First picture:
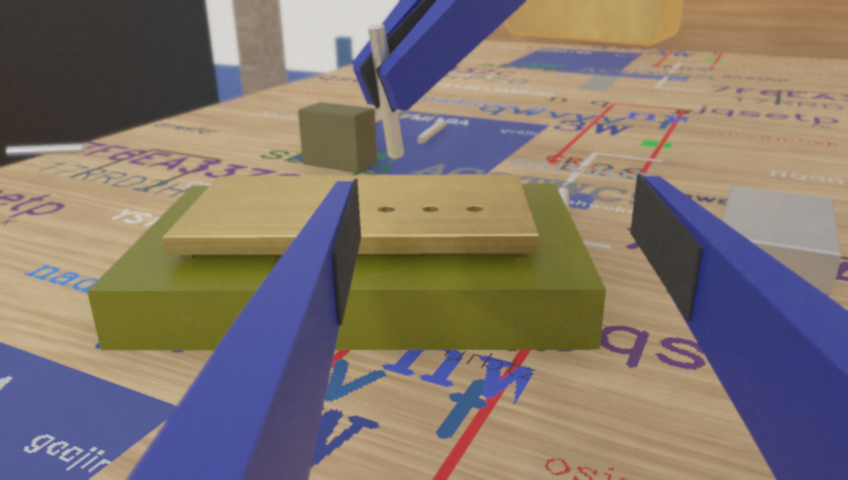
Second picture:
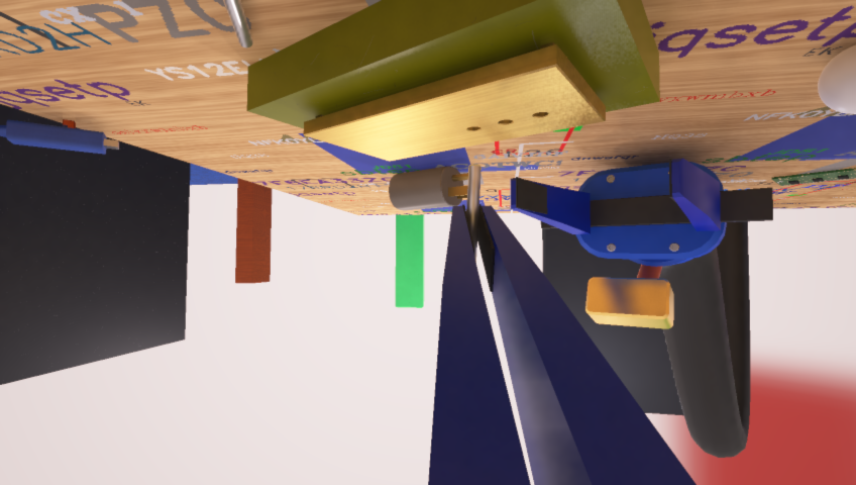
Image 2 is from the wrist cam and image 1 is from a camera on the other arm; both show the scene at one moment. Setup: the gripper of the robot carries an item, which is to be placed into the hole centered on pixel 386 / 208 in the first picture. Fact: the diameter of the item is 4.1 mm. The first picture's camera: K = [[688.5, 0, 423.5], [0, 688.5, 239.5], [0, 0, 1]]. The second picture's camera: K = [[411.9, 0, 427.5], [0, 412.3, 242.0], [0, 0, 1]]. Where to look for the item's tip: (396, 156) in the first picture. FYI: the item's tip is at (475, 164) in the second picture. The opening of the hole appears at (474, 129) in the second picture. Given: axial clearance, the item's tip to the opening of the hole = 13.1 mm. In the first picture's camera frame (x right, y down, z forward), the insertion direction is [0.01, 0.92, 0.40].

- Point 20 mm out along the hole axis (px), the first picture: (383, 134)
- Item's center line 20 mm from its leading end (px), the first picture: (384, 80)
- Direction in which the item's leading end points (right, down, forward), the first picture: [0.12, 0.87, 0.48]
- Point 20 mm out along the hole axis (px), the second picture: (474, 188)
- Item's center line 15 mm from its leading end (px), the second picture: (472, 211)
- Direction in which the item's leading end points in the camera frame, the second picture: [0.04, -0.99, -0.09]
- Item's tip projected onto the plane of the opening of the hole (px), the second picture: (475, 124)
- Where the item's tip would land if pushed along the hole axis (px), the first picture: (397, 203)
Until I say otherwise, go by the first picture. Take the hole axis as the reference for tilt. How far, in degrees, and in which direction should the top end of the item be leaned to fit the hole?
6.7° to the right
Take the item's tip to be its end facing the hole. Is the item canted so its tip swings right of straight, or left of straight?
Right
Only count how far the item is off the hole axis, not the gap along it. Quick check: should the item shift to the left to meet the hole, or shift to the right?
It should shift to the left.
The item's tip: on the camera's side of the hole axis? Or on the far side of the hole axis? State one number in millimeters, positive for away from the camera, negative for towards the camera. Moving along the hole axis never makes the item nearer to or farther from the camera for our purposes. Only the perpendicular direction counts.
+3.8
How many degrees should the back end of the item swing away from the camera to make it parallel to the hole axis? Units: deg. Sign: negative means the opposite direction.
+4.7
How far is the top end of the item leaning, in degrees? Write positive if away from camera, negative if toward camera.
-4.7°
